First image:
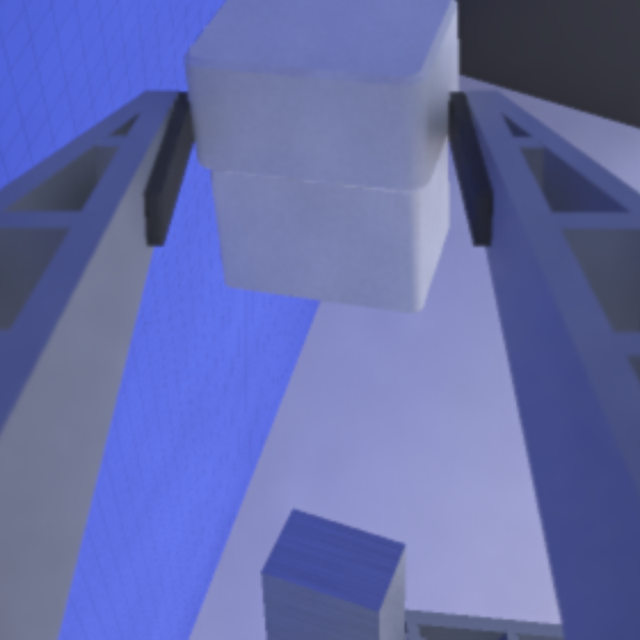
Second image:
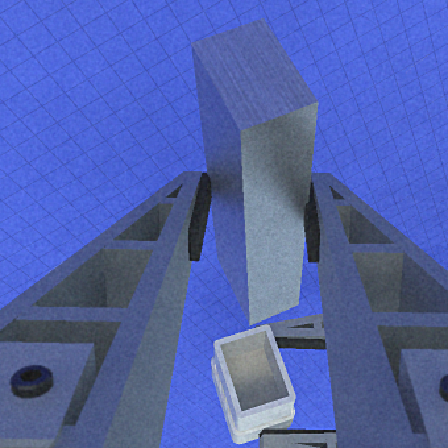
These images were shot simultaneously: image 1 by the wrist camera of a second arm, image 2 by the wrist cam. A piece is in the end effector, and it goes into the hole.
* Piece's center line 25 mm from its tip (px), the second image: (256, 238)
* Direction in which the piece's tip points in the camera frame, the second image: [0.03, 0.53, 0.85]

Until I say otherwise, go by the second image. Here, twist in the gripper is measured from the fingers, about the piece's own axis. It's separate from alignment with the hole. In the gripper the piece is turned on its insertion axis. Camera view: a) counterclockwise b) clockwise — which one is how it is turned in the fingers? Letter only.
a

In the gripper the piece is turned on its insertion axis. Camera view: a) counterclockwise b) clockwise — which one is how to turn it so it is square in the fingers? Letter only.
b
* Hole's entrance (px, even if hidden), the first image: (339, 252)

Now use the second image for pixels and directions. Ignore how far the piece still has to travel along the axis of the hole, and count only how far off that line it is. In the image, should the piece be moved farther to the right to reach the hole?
Yes
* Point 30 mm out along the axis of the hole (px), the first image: (349, 400)

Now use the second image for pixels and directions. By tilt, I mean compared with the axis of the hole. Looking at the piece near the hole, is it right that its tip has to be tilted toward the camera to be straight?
No

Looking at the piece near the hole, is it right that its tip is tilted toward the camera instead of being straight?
Yes
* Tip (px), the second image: (257, 281)
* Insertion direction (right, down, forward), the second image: [-0.01, 0.50, 0.87]
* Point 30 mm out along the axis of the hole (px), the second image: (257, 342)
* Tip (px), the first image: (334, 558)

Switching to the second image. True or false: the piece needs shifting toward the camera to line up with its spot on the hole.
True

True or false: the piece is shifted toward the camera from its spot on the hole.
False
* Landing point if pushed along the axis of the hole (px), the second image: (250, 357)

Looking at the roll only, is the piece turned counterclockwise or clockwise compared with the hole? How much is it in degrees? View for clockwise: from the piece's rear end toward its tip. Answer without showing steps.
6° counterclockwise

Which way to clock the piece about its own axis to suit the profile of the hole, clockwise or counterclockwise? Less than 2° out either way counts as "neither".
Clockwise

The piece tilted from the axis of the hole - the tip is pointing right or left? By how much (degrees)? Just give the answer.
3° right

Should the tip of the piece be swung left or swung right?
It should be swung left.
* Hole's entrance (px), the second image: (254, 369)
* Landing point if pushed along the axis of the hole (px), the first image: (307, 249)
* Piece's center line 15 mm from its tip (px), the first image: (335, 609)
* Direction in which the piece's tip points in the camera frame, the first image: [-0.02, -0.83, -0.55]
